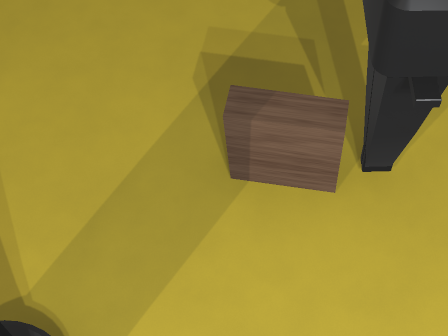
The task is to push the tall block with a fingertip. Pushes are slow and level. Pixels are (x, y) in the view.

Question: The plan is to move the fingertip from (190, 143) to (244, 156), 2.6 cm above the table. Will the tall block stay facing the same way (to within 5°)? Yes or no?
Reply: No
